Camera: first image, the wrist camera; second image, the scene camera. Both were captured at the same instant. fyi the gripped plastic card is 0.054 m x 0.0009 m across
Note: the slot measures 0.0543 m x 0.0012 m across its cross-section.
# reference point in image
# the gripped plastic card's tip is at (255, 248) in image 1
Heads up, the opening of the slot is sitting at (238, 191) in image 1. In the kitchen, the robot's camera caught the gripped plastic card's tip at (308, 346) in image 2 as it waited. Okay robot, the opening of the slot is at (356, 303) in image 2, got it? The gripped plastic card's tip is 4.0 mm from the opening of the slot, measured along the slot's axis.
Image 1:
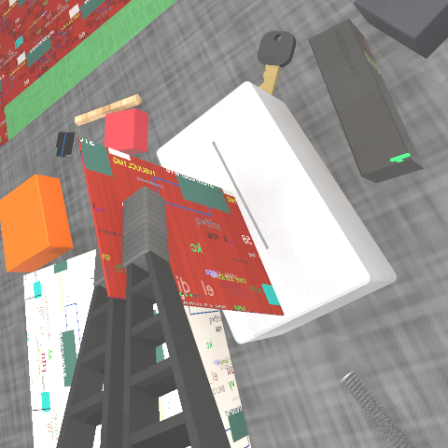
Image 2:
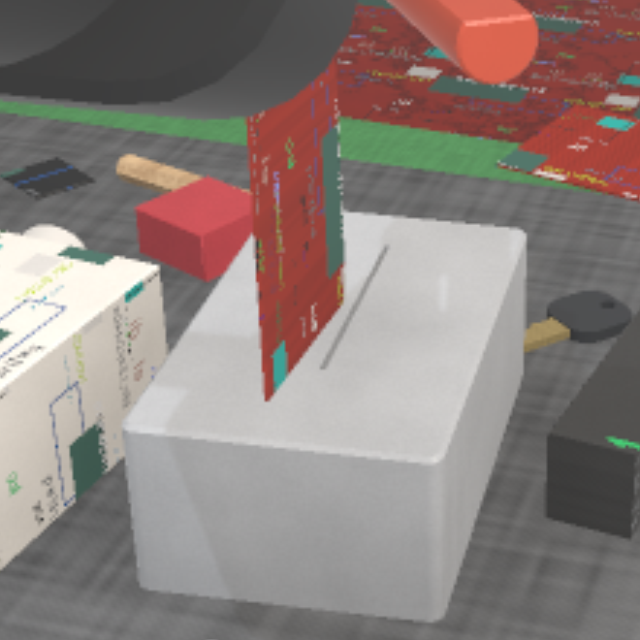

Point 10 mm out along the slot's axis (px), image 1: (226, 188)
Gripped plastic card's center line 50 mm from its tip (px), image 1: (173, 227)
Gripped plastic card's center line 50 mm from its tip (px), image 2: (295, 99)
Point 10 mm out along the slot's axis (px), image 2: (355, 261)
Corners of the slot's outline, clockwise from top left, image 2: (383, 247), (388, 248), (326, 366), (320, 366)
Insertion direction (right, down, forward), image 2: [-0.05, 0.87, 0.49]
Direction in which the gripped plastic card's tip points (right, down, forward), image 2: [-0.02, 0.93, 0.36]
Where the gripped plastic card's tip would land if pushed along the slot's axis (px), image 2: (309, 364)
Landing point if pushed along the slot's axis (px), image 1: (260, 248)
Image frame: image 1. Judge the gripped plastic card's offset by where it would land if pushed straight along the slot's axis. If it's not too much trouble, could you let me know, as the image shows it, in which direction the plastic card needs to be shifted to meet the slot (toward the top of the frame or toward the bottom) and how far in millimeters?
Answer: Toward the top of the frame, 22.4 mm
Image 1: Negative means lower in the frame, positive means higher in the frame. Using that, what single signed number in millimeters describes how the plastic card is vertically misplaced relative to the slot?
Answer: -22.4 mm
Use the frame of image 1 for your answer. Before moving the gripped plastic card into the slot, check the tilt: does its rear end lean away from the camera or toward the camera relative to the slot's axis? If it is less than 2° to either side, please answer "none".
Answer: Away
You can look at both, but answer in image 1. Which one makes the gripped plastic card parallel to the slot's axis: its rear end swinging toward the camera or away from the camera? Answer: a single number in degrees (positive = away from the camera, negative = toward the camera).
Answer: -7
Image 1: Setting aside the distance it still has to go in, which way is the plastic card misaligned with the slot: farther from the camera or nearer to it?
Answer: Nearer
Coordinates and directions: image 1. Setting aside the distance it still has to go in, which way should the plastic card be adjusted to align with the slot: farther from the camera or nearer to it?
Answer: Farther
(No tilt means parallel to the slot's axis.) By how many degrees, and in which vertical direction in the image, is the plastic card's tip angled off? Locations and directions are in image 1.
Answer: 5° down
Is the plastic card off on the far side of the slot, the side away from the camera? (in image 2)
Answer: No
